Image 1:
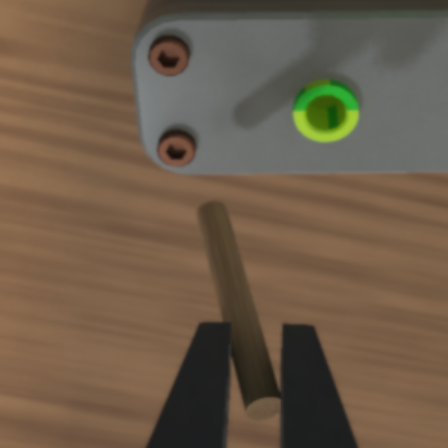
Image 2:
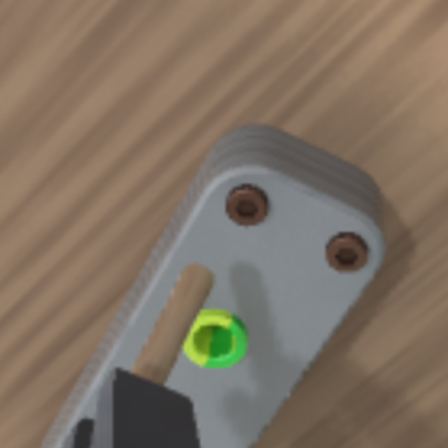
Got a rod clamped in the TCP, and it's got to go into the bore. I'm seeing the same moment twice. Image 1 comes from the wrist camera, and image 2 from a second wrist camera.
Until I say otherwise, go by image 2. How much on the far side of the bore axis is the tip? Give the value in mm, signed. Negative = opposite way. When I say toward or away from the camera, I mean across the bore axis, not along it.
-17.7
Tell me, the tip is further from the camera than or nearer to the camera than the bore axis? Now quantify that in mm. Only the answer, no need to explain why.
Nearer, 17.7 mm
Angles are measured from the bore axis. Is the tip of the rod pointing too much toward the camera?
Yes
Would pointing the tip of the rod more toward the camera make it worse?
Yes
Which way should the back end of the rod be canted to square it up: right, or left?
It should be canted right.
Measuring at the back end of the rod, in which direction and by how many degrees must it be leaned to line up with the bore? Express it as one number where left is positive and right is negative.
-13°
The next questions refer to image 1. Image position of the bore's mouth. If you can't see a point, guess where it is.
(326, 114)
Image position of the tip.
(211, 212)
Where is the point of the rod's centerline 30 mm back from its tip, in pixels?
(262, 400)
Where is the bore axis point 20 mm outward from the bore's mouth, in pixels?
(333, 197)
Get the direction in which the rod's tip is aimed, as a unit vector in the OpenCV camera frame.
[-0.24, -0.64, 0.73]
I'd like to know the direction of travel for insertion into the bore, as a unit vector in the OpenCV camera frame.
[0.00, -0.53, 0.85]
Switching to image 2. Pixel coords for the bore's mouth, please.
(214, 342)
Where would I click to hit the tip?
(198, 276)
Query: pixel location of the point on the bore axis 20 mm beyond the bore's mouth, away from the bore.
(201, 438)
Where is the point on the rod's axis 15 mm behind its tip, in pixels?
(156, 360)
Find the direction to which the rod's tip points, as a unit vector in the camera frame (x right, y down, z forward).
[0.32, -0.68, 0.66]
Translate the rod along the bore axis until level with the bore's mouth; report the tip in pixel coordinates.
(205, 230)
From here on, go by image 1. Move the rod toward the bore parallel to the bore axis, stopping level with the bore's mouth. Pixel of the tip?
(216, 169)
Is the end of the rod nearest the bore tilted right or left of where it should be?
left
